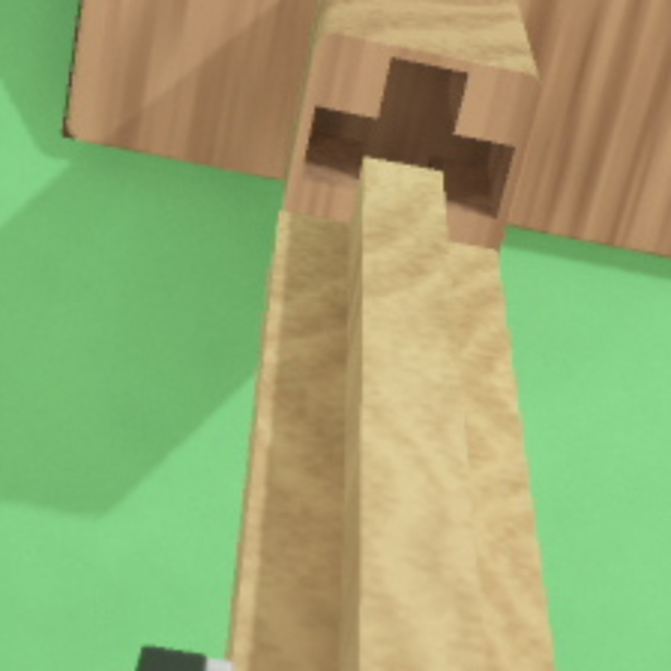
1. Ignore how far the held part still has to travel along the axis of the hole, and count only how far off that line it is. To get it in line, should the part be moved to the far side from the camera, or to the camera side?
To the camera side, 1.5 mm.
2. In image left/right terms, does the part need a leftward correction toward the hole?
No
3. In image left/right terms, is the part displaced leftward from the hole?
Yes
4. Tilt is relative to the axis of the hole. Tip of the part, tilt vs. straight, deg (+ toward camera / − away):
2°
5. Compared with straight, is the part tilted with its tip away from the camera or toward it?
It's tilted with its tip toward the camera.
